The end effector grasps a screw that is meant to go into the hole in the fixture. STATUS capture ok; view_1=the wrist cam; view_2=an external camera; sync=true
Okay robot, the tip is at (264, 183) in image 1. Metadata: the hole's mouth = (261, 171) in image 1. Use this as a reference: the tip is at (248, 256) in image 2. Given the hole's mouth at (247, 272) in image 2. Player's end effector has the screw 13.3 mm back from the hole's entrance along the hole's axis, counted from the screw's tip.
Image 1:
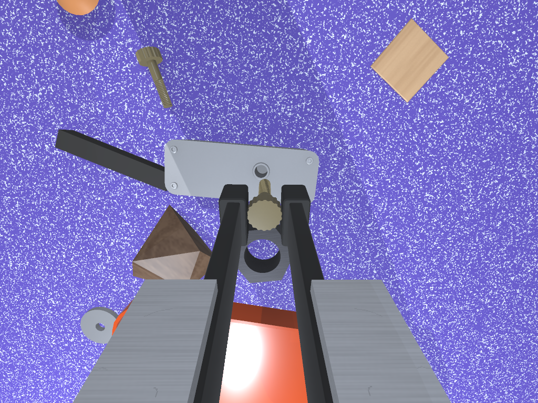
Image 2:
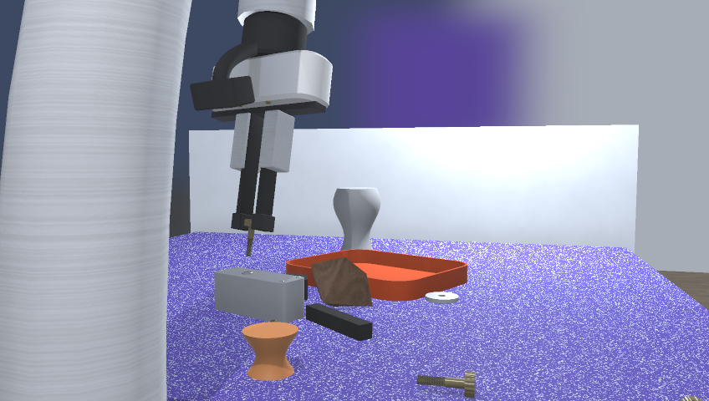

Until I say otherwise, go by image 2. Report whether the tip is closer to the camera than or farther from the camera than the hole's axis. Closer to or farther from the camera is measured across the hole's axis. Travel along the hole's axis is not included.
farther
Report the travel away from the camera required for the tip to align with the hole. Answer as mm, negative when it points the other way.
-5
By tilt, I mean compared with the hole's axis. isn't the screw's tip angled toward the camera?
yes
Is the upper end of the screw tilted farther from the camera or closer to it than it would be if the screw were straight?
farther
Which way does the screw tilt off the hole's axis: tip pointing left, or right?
left
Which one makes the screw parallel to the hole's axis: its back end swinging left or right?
left
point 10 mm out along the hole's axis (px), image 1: (260, 173)
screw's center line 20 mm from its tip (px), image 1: (264, 201)
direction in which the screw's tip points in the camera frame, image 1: [-0.01, -0.45, 0.89]
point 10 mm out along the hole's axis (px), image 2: (247, 261)
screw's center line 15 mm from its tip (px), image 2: (250, 239)
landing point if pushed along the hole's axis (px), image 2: (248, 270)
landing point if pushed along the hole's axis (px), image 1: (265, 180)
